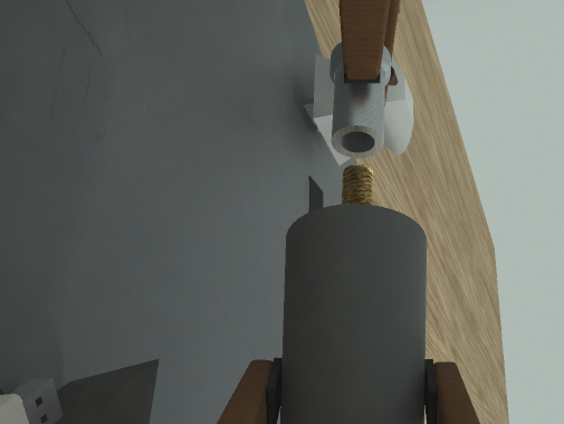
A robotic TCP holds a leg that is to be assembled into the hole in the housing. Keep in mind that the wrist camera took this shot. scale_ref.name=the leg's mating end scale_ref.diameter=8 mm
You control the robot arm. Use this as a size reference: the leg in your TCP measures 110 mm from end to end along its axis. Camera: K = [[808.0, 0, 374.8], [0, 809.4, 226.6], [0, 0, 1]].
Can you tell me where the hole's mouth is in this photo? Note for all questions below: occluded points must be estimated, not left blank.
[357, 142]
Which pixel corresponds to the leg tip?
[358, 172]
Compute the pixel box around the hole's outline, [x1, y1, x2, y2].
[340, 131, 374, 152]
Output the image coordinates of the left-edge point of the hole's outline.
[340, 141]
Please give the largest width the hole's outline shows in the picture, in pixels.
34 px
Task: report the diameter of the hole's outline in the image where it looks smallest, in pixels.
21 px
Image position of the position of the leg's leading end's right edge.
[373, 172]
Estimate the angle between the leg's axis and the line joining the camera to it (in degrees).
54°
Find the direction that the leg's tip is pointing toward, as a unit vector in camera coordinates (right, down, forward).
[0.01, -0.85, 0.53]
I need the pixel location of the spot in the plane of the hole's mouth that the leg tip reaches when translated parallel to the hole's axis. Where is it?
[358, 154]
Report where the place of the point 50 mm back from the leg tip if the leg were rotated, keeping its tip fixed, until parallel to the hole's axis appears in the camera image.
[351, 356]
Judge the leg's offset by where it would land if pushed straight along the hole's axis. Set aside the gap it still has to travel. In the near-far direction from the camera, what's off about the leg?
It's too far from the camera.
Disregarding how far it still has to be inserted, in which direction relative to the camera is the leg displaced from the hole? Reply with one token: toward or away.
away
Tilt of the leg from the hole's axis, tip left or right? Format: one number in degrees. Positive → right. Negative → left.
-1
